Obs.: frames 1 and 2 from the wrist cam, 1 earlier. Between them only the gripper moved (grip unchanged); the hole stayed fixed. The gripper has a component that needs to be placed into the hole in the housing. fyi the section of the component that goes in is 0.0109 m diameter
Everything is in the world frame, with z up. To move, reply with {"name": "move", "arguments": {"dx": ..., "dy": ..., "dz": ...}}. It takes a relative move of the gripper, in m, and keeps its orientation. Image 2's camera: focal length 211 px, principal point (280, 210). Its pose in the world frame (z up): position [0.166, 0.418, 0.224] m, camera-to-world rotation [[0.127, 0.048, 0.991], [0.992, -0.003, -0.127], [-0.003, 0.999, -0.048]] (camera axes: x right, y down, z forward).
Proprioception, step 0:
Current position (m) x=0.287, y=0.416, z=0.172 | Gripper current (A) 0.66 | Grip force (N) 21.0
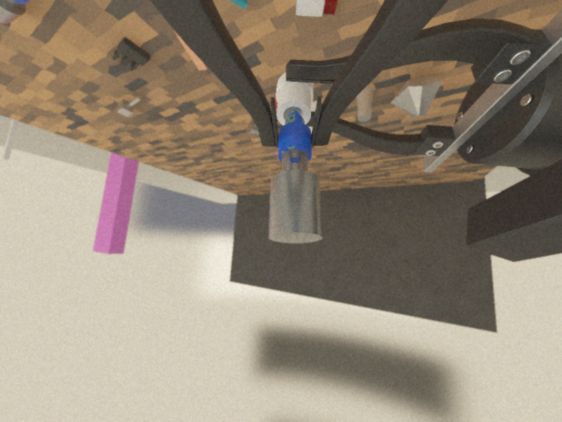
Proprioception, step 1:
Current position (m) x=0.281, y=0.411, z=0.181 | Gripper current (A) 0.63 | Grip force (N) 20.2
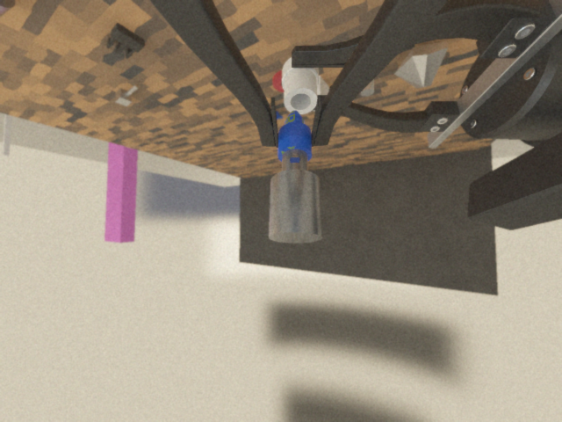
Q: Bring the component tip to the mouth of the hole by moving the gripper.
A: {"name": "move", "arguments": {"dx": 0.008, "dy": 0.003, "dz": -0.011}}
